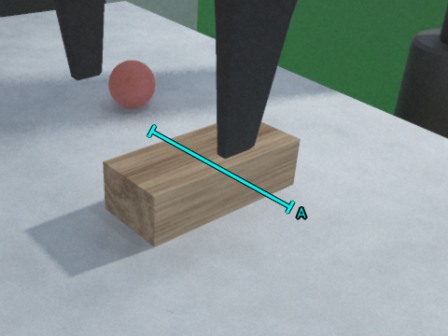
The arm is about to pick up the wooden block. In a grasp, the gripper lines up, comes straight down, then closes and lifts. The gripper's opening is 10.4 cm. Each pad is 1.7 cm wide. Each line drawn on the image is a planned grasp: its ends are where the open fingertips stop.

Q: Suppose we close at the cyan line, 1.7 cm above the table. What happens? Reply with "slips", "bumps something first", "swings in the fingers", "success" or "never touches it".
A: success
